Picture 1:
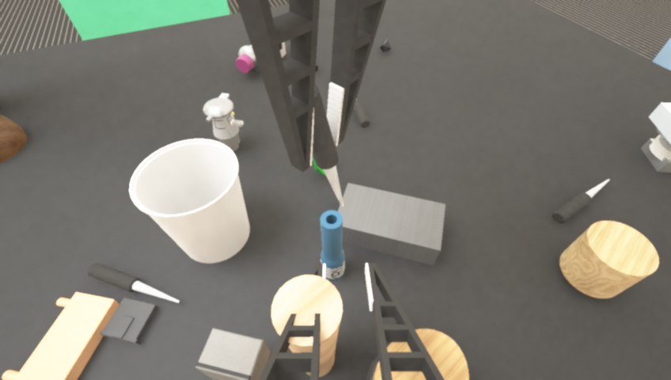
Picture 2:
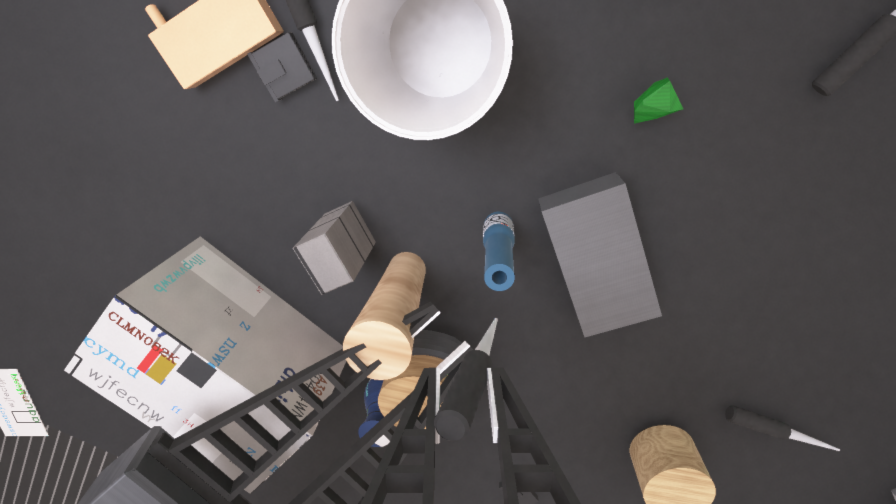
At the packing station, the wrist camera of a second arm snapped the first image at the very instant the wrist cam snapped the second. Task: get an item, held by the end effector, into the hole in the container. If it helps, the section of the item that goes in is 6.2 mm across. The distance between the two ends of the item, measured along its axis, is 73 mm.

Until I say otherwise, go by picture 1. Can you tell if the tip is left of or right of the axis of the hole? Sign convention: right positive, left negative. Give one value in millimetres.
6.0
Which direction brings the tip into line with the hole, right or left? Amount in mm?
left, 6.0 mm
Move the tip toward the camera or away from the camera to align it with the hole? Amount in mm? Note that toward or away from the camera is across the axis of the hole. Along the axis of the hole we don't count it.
away, 6.2 mm
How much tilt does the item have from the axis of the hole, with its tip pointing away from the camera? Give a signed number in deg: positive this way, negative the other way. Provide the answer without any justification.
4
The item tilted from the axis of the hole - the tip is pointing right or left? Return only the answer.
right
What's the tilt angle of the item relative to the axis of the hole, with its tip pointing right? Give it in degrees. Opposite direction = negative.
11
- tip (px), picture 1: (342, 205)
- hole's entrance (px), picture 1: (331, 219)
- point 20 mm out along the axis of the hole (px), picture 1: (330, 197)
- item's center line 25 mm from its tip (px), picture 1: (332, 176)
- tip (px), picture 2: (496, 319)
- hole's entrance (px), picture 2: (499, 277)
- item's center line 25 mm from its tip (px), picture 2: (484, 347)
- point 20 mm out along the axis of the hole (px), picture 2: (499, 299)
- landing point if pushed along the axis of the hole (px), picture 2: (496, 295)
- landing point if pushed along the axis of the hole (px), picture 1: (342, 228)
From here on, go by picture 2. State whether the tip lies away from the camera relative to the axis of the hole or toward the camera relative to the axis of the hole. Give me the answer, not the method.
away
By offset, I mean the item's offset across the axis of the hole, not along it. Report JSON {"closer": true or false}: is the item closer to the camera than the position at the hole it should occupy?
{"closer": false}
